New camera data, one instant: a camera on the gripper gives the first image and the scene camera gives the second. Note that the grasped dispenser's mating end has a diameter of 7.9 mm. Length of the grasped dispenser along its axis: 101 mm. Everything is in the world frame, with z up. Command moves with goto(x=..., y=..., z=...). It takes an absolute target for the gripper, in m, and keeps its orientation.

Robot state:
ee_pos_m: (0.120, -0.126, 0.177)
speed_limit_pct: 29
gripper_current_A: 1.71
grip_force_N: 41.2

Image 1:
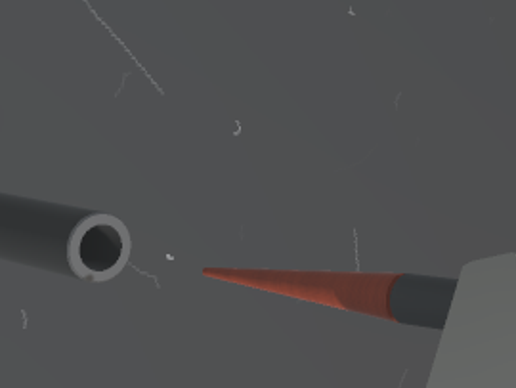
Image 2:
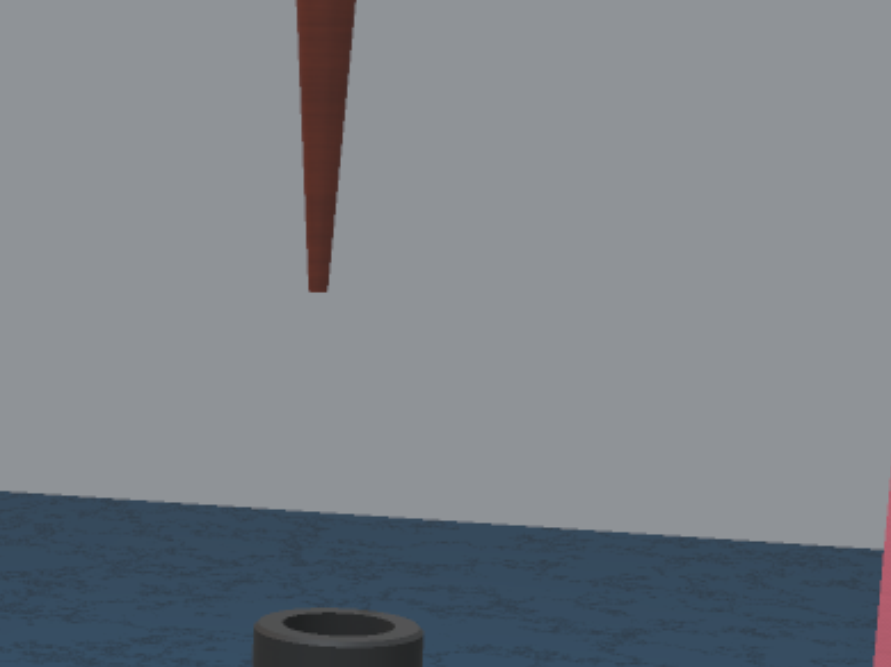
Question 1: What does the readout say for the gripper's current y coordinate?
-0.126 m
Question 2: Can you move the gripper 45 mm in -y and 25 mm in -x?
goto(x=0.095, y=-0.171, z=0.177)
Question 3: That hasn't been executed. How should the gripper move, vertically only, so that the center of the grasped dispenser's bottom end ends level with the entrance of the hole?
goto(x=0.120, y=-0.126, z=0.149)
